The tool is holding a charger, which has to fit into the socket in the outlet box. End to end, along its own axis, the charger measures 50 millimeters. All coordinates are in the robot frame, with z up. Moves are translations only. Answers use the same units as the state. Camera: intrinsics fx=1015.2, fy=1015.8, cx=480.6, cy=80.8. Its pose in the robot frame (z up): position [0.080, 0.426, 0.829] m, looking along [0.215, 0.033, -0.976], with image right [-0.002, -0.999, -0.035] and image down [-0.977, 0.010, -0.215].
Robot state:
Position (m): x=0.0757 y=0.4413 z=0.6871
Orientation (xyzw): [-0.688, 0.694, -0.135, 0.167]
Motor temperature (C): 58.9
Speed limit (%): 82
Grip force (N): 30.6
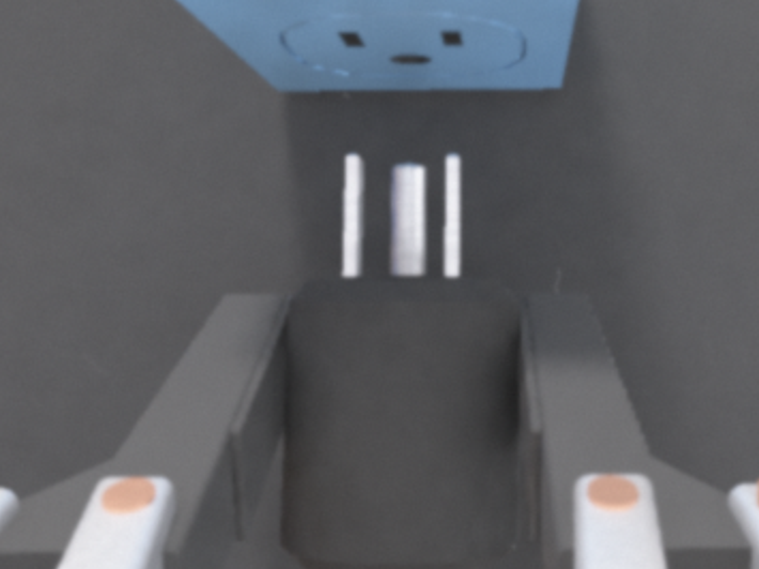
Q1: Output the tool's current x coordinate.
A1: 0.0757
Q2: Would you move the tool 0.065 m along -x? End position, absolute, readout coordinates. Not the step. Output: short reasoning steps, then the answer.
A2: Now at x=0.0757 y=0.4413 z=0.6871
Move by x=-0.0650 y=0.0000 z=0.0000
x: 0.0757 - 0.0650 = 0.0107
y: 0.4413 + 0.0000 = 0.4413
z: 0.6871 + 0.0000 = 0.6871
Answer: x=0.0107 y=0.4413 z=0.6871
